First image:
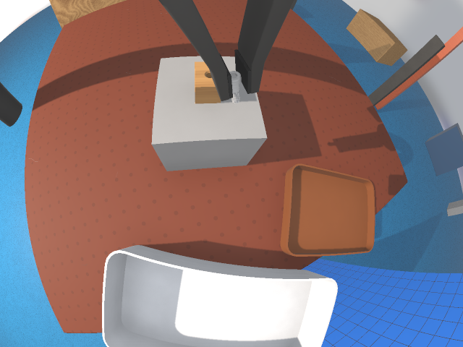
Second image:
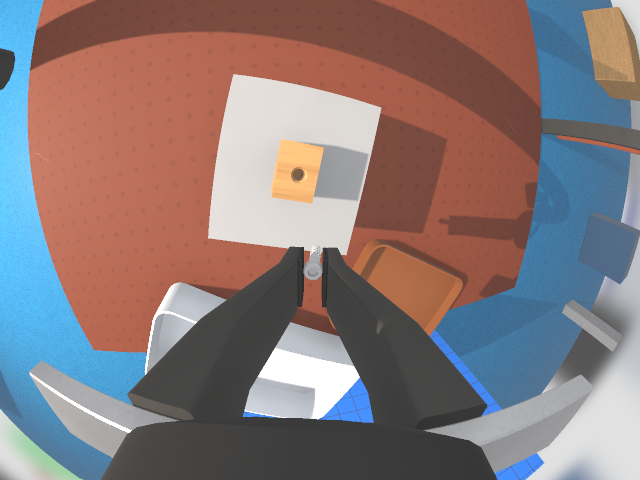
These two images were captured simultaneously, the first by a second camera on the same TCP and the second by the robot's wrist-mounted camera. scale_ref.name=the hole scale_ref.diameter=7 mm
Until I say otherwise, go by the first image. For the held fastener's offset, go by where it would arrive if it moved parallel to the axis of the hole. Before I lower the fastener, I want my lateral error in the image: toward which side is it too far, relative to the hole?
The right.
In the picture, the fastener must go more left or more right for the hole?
More left
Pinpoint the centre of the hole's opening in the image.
[209, 74]
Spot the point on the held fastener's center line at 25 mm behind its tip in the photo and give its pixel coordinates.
[233, 79]
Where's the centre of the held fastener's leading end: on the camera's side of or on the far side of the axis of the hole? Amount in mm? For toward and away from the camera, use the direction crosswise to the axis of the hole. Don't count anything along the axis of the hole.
camera's side, 35.0 mm
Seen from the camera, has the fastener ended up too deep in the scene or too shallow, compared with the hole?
Too shallow
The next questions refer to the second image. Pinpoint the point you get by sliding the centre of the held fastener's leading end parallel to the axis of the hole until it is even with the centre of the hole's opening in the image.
[312, 242]
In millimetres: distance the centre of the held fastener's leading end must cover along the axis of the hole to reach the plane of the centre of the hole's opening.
11.2 mm
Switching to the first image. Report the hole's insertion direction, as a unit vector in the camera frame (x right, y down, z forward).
[-0.16, 0.27, 0.95]
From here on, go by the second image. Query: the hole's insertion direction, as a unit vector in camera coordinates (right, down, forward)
[-0.20, -0.35, 0.92]
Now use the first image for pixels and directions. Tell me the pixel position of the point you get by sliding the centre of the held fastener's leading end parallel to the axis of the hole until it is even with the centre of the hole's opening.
[233, 108]
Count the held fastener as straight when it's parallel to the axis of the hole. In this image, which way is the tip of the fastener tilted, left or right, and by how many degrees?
Right, 13 degrees
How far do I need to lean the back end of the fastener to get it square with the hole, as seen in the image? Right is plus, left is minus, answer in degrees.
13°
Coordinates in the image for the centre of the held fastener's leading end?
[235, 100]
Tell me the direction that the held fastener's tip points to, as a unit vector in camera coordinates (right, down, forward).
[0.07, 0.19, 0.98]
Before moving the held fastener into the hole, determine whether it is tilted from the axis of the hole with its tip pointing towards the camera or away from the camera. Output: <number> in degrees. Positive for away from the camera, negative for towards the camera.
+6
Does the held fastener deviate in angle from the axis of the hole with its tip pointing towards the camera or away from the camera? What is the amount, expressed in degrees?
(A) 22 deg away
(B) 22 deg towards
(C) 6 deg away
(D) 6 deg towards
C
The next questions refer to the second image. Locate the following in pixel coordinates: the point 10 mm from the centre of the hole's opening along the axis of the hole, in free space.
[301, 177]
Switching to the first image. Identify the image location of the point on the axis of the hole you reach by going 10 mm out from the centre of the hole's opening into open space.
[210, 66]
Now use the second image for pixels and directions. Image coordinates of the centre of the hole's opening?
[299, 175]
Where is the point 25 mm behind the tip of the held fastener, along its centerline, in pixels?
[313, 268]
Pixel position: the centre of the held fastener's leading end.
[316, 249]
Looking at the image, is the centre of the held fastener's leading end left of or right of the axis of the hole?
right
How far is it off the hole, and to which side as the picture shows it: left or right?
7.5 mm to the right
